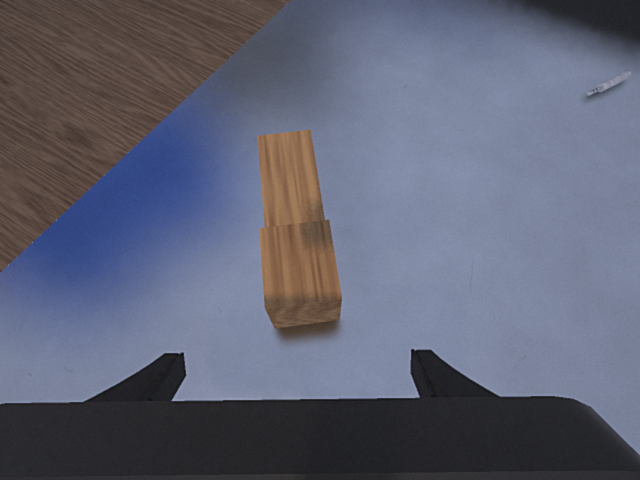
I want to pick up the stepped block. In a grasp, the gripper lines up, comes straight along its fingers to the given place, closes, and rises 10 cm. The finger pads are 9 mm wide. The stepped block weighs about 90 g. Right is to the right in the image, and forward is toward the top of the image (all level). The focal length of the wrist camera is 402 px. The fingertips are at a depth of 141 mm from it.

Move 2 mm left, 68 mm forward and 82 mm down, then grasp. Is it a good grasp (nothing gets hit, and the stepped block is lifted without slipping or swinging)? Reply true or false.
true

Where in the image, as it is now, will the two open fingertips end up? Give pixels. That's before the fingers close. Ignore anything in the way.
[240, 270] and [370, 268]

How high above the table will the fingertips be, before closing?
38 mm
